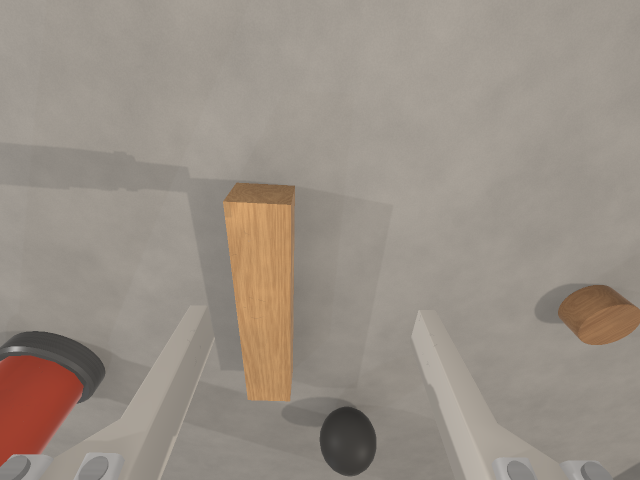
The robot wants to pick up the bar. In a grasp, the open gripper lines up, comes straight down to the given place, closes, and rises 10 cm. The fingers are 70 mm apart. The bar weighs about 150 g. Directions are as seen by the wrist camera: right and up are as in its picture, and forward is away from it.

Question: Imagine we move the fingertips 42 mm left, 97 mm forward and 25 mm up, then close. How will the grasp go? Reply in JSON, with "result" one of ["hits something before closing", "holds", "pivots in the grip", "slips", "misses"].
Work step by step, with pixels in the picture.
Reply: Open fingertips: [203, 245] and [306, 247]
Their height above the table: 20 mm
Way in: clear.
The fingers overlap it by 12 mm from their tips.
Width at the pads: 38 mm
Once gripped, the pads press on it head-on.
Weight: about 150 g
Center of mass: [267, 309], 63 mm horizontally from the middle of where it's gripped
The pads can hold that.
Answer: {"result": "holds"}

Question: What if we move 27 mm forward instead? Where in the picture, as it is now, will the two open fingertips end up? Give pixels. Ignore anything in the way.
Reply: [234, 305] and [394, 308]

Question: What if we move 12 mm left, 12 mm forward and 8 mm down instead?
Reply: [192, 334] and [372, 337]

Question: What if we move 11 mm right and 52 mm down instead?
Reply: [244, 473] and [446, 475]

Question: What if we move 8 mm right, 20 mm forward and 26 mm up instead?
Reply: [249, 245] and [418, 249]
